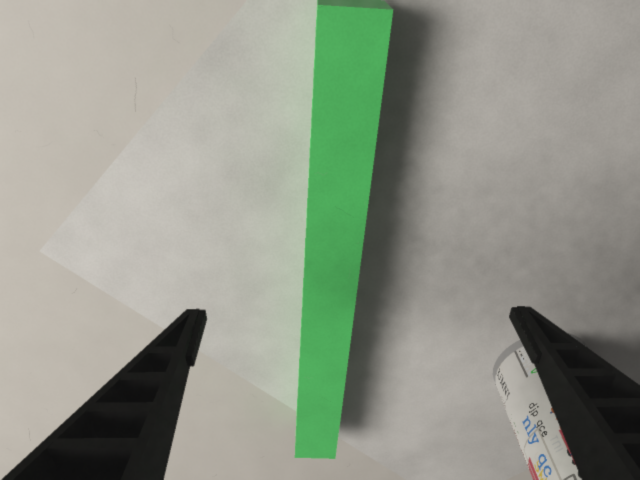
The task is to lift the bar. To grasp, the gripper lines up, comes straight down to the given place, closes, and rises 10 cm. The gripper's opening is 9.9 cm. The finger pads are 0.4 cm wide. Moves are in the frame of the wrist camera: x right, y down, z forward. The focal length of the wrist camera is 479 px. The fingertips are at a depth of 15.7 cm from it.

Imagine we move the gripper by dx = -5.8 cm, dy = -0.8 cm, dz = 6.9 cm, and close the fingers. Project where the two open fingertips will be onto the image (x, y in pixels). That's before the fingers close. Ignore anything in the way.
(118, 275) and (328, 273)

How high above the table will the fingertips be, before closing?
0.4 cm

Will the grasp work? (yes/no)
no

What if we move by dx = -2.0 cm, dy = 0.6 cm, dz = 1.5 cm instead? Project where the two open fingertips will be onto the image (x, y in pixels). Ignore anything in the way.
(160, 324) and (436, 322)

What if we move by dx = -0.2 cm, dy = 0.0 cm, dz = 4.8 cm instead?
(228, 296) and (461, 294)

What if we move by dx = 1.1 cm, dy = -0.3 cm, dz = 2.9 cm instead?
(252, 295) and (508, 293)

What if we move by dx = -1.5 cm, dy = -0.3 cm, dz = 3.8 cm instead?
(191, 292) and (435, 290)
